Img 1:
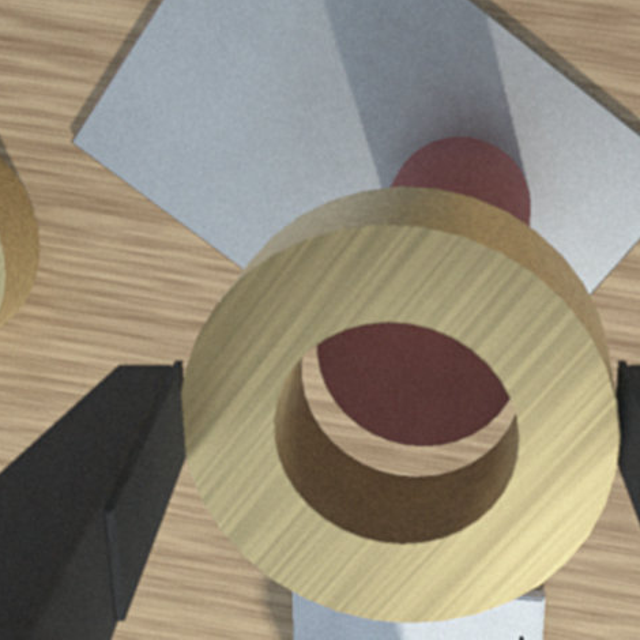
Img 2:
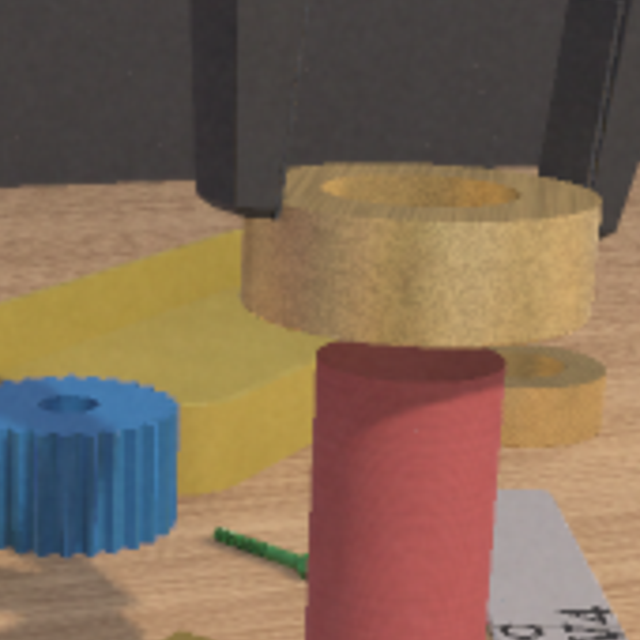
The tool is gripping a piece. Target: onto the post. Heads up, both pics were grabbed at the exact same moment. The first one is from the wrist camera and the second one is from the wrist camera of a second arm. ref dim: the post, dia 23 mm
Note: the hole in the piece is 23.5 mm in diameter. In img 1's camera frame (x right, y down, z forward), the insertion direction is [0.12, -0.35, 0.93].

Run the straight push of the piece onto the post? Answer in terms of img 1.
Yes. It's lined up and straight, so push it straight on.
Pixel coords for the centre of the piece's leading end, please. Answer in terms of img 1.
(410, 378)
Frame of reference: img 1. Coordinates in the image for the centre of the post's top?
(418, 354)
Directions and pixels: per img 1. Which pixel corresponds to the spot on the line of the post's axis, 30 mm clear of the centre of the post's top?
(380, 485)
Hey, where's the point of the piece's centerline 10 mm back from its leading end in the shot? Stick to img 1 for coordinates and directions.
(399, 419)
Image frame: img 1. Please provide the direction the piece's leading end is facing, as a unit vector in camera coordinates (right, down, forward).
[0.12, -0.35, 0.93]
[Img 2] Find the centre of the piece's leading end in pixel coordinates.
(413, 305)
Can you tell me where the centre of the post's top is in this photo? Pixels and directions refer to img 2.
(410, 357)
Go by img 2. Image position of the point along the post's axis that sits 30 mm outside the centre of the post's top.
(424, 107)
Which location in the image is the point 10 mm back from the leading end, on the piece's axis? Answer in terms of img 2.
(418, 223)
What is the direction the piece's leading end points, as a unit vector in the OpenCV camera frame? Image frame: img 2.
[-0.02, 0.95, 0.32]
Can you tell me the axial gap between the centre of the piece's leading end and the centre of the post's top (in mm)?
6.5 mm
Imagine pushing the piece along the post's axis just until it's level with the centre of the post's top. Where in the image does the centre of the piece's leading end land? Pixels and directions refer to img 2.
(410, 357)
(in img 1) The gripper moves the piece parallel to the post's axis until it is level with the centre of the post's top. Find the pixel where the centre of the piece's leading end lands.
(417, 354)
